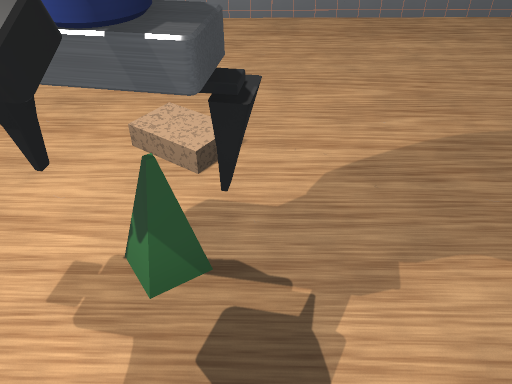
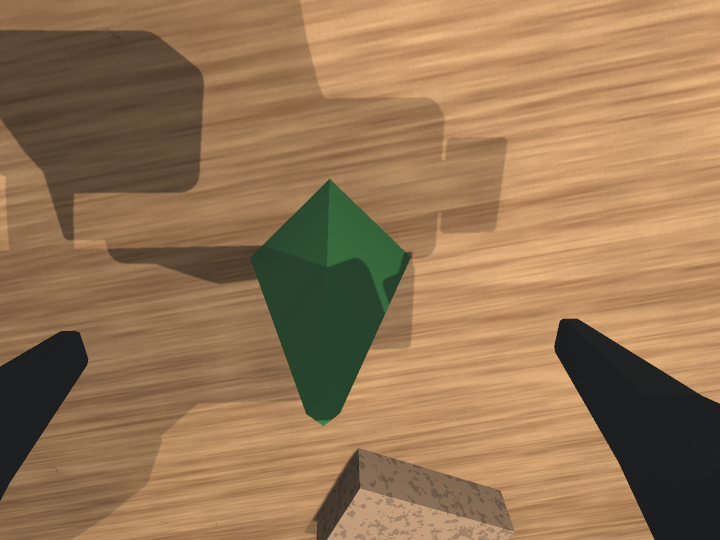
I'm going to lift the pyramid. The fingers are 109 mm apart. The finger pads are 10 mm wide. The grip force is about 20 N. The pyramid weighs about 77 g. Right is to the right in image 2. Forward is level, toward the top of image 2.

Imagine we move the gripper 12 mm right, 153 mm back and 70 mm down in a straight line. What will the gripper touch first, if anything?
Nothing
